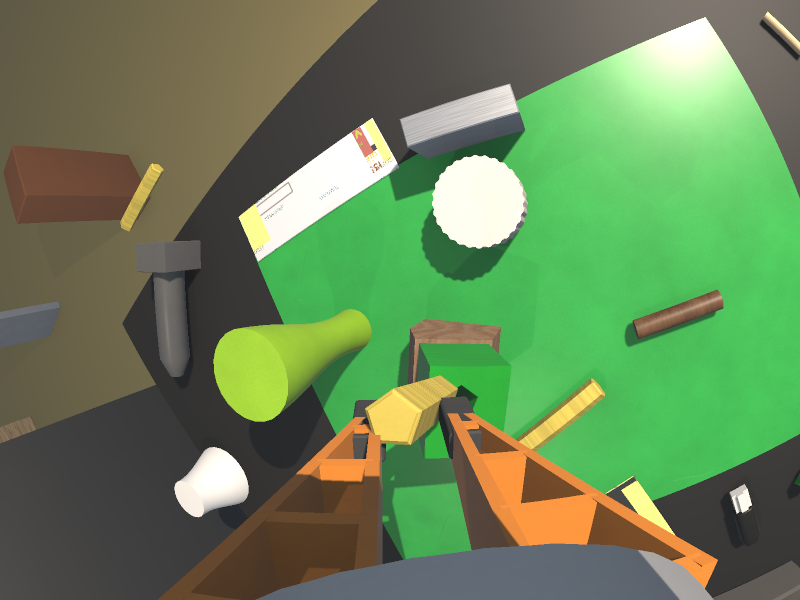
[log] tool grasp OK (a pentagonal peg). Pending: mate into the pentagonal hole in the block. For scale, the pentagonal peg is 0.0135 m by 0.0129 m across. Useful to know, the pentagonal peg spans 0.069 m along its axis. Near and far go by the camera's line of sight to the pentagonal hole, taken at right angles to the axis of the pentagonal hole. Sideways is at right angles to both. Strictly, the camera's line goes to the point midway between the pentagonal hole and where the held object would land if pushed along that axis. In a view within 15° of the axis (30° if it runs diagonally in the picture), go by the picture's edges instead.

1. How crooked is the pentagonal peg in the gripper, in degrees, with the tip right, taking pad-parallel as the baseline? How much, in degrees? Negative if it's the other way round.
16

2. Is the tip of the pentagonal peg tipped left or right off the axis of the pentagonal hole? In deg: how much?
10 degrees right

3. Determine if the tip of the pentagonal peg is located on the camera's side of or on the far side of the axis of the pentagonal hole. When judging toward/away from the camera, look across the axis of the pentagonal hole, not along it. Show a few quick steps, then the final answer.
Tip at (440, 393), pentagonal hole at (459, 403)
Gap along the axis ≈ 16.6 mm
Pushed straight in, it lands at (433, 379)
Its miss has a component of 33.0 px towards the camera
Scale that way ≈ 2.17 px/mm
Offset = 33.0 / 2.17 = 15.2 mm
Final answer: camera's side

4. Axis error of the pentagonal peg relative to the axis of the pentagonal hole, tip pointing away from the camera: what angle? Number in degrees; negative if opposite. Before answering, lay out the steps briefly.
Tip at (440, 393)
50 mm back along its center line: (410, 410)
If it were straight, that would be at (470, 459)
The difference has a component of 62.8 px towards the camera
At about 3.21 px/mm, that's 62.8 / 3.21 = 19.6 mm
Its back end leans asin(19.6 / 50) = 23° that way, so its tip points away from the camera
Final answer: 23
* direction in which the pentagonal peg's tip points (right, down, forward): [0.26, 0.11, 0.96]
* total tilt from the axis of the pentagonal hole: 25 degrees
